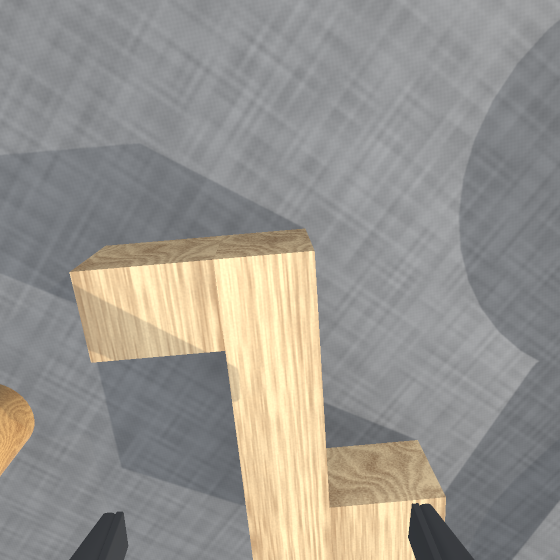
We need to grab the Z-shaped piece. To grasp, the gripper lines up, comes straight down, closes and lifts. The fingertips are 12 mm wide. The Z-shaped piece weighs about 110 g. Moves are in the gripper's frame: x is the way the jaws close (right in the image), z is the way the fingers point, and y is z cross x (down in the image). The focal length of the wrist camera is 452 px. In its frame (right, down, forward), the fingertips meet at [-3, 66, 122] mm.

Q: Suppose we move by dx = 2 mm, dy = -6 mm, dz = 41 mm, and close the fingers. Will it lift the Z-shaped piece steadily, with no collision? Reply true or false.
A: true

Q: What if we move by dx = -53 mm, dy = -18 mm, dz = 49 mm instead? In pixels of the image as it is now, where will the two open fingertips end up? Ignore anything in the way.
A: [10, 377] and [226, 373]

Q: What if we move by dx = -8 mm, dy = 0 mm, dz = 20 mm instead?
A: [121, 473] and [365, 467]

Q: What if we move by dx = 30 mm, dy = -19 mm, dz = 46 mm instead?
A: [243, 374] and [456, 370]
